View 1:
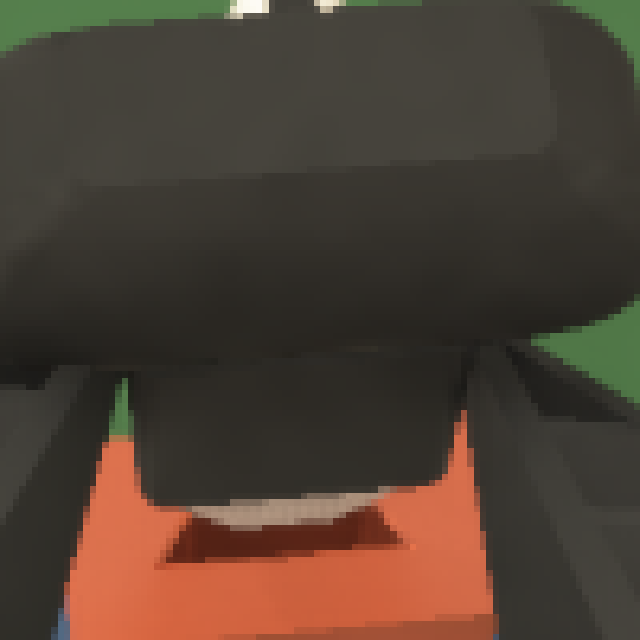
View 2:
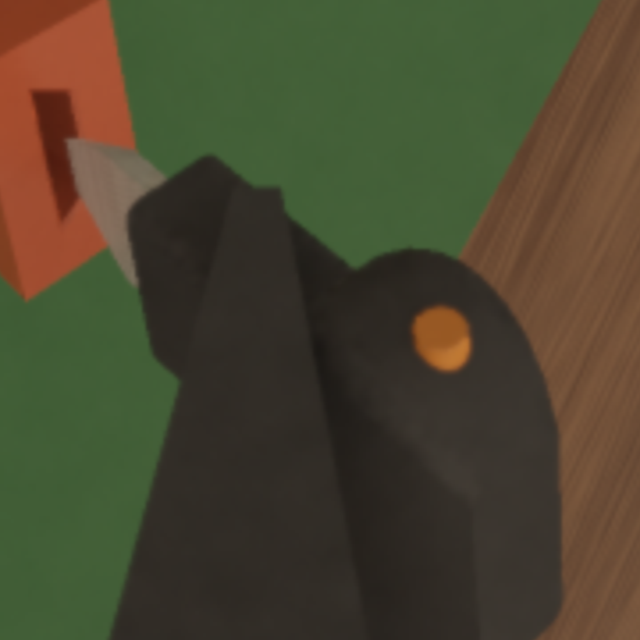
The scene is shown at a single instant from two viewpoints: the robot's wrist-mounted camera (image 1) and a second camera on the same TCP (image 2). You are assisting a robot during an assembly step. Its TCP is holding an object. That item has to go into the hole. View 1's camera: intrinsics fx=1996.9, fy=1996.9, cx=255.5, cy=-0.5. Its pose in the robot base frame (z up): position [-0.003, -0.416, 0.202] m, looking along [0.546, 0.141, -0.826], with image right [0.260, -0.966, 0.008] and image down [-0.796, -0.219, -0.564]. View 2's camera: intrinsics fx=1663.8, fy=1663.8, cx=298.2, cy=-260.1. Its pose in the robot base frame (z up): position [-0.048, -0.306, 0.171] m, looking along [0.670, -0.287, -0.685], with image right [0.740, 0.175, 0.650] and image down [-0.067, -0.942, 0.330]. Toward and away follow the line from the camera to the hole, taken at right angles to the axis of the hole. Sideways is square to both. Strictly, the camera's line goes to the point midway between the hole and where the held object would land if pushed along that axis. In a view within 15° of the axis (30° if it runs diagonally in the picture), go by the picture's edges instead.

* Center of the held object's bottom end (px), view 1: (283, 515)
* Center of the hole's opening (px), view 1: (281, 526)
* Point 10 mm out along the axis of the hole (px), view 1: (284, 481)
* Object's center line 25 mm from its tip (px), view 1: (290, 389)
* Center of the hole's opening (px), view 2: (65, 151)
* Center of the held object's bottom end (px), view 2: (77, 161)
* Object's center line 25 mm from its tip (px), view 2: (219, 288)
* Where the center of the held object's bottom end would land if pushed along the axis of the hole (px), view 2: (66, 151)
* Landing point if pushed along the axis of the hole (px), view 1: (283, 524)
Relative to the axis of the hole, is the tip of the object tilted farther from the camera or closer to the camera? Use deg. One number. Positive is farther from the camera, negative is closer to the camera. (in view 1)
0
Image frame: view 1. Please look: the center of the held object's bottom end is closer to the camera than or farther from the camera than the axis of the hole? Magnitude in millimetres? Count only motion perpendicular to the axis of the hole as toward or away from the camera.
0.2 mm farther
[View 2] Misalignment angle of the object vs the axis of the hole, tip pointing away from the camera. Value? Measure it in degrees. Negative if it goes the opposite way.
0
